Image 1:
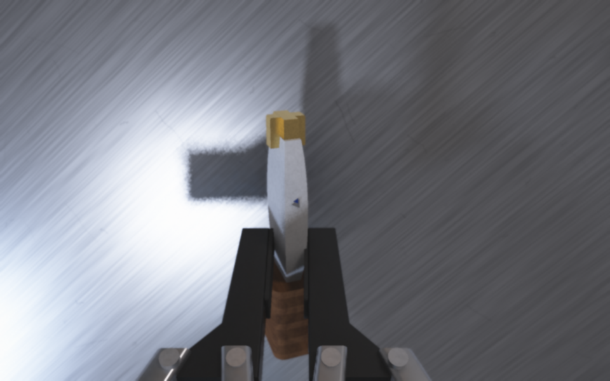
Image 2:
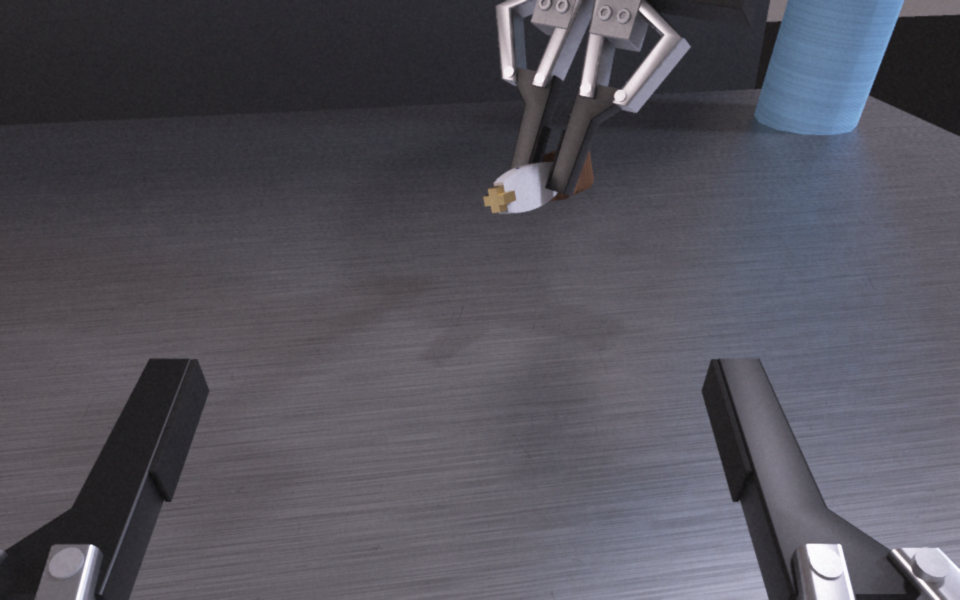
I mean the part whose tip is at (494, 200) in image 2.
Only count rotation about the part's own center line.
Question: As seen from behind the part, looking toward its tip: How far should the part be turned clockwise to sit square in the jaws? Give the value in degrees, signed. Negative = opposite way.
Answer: -20
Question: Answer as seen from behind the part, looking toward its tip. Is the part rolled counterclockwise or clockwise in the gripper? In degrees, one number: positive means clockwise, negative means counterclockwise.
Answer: +20
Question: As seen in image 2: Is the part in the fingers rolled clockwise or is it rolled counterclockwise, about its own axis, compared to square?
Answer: Counterclockwise
